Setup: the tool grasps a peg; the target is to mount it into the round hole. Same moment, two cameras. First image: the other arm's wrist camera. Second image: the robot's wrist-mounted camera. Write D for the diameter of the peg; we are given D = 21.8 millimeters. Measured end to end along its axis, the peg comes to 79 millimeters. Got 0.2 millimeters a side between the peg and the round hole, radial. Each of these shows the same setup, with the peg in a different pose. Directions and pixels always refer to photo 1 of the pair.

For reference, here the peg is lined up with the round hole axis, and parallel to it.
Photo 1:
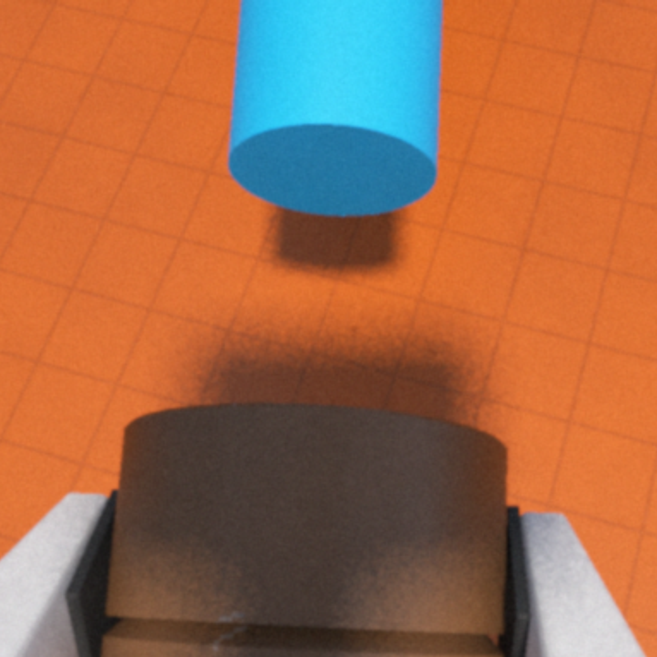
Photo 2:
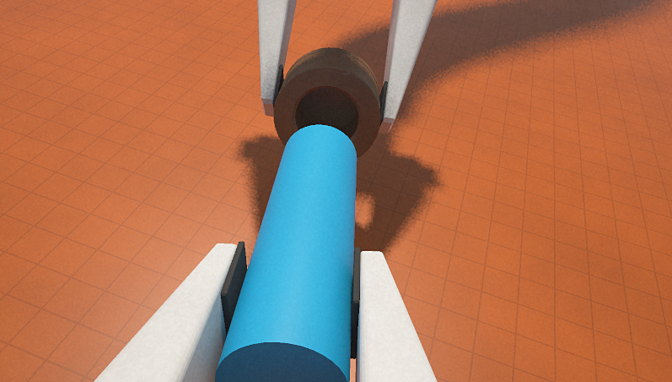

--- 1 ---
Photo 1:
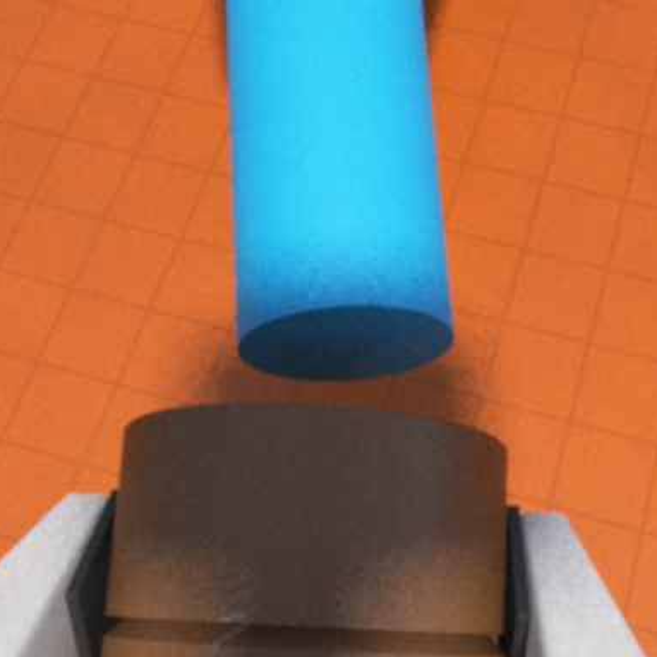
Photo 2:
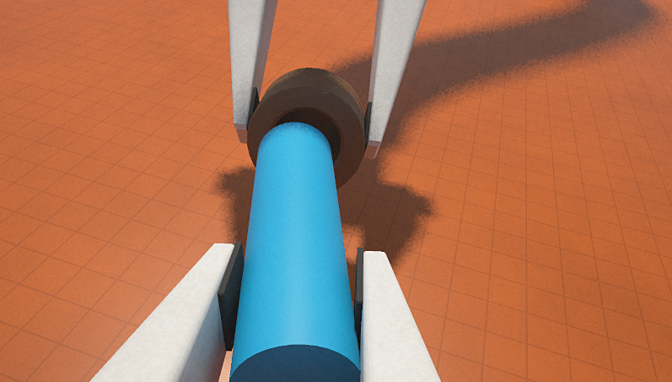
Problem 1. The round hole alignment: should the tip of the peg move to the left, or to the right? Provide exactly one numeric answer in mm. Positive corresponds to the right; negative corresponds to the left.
-2.3
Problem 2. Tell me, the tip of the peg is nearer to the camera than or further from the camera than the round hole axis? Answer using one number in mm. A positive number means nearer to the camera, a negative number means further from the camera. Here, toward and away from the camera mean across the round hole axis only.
0.2
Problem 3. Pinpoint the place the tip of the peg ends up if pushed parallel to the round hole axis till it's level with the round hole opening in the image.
[341, 443]
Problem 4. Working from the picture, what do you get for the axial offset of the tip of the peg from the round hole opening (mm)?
9.8 mm

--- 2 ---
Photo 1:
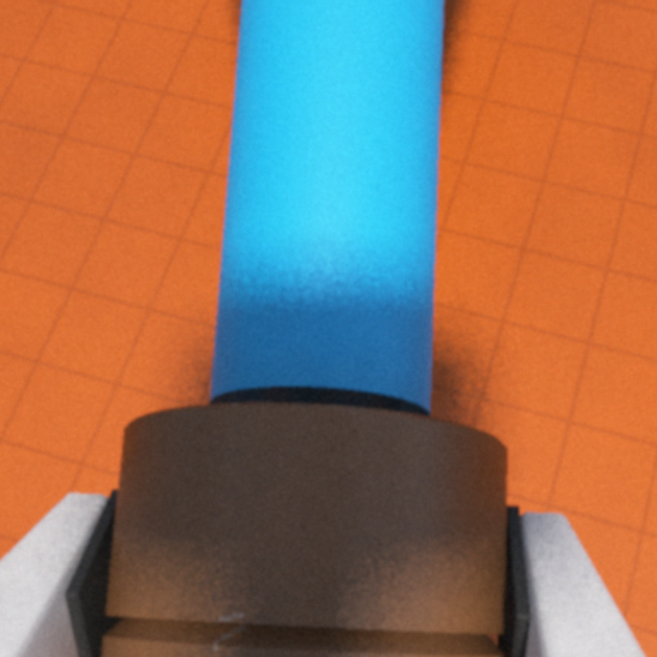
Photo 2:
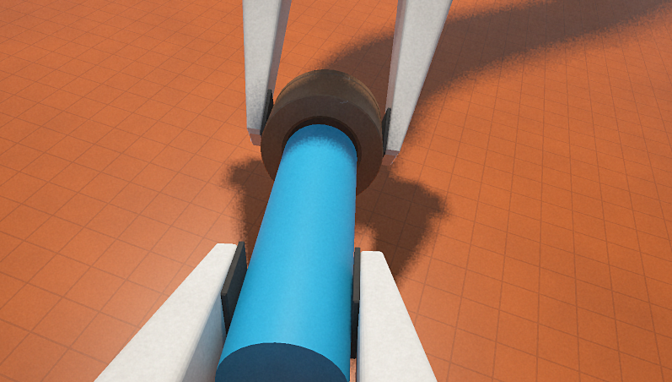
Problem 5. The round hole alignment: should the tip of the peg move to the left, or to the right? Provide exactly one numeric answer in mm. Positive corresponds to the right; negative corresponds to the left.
-0.1
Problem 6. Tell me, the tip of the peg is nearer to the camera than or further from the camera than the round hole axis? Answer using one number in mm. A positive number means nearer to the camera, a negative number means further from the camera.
0.0
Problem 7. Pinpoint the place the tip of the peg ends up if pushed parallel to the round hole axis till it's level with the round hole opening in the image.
[318, 442]
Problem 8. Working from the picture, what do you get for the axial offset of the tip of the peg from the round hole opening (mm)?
3.1 mm

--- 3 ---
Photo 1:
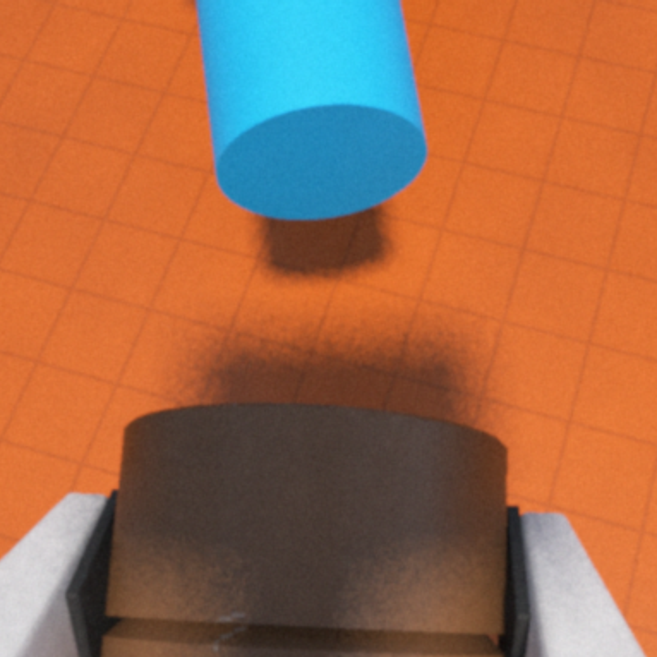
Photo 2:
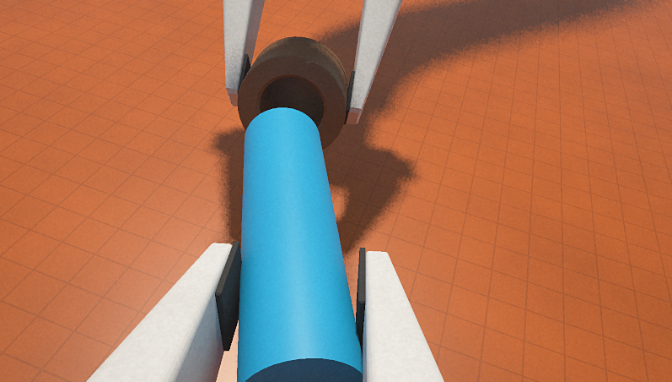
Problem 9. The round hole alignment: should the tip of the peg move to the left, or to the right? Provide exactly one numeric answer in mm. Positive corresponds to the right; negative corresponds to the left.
1.1
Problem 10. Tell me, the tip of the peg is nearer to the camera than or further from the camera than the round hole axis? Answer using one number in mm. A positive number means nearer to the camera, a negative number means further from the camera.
2.0
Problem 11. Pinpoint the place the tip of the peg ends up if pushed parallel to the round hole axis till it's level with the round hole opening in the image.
[306, 438]
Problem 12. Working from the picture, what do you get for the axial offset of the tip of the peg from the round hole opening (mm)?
28.2 mm

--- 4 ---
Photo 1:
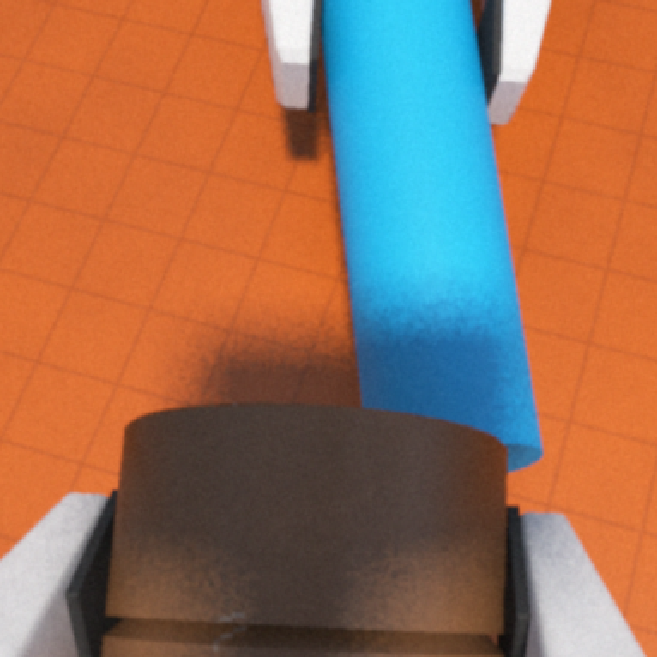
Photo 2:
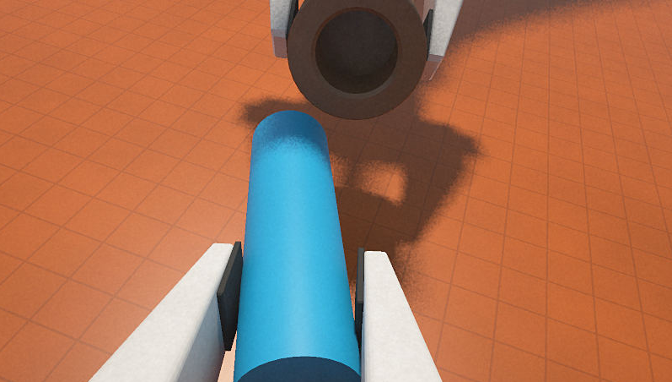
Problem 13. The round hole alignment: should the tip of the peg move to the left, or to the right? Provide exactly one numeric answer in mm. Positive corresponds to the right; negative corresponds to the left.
-15.4
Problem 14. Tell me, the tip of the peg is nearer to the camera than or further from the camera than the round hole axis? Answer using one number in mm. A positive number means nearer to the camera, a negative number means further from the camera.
-27.4
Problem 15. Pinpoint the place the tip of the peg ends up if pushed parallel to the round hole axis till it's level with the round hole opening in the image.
[455, 485]
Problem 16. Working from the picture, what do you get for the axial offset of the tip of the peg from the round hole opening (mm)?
2.5 mm

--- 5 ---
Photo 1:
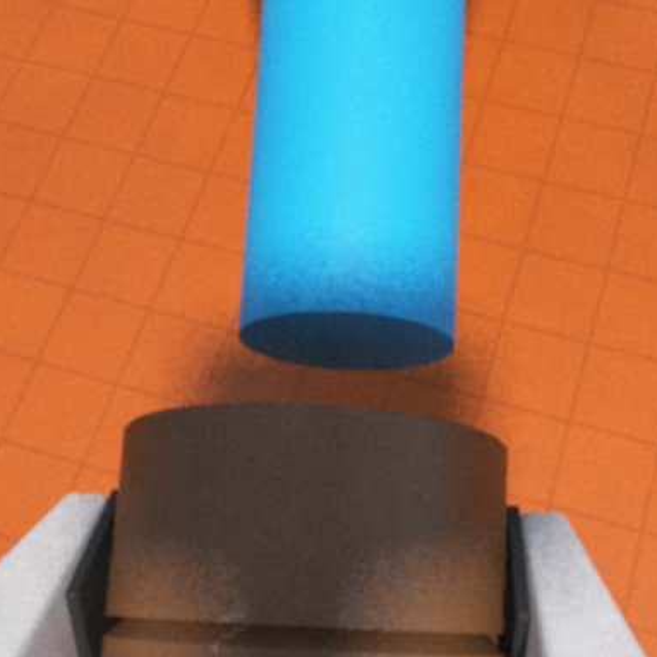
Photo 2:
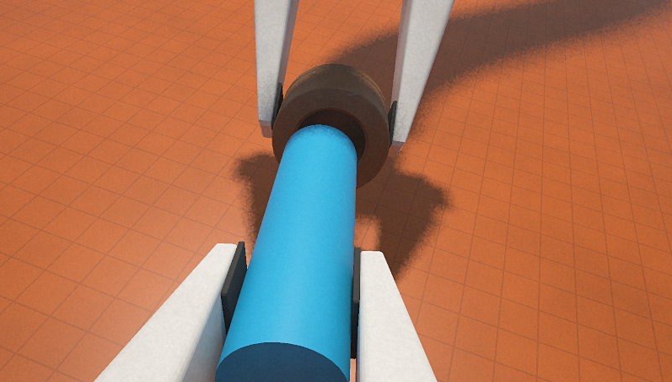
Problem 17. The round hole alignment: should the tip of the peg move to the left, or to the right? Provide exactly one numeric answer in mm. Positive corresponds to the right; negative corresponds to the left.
-2.4
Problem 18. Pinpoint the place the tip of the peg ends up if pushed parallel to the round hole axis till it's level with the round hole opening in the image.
[341, 443]
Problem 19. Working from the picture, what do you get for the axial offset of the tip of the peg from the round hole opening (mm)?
10.2 mm
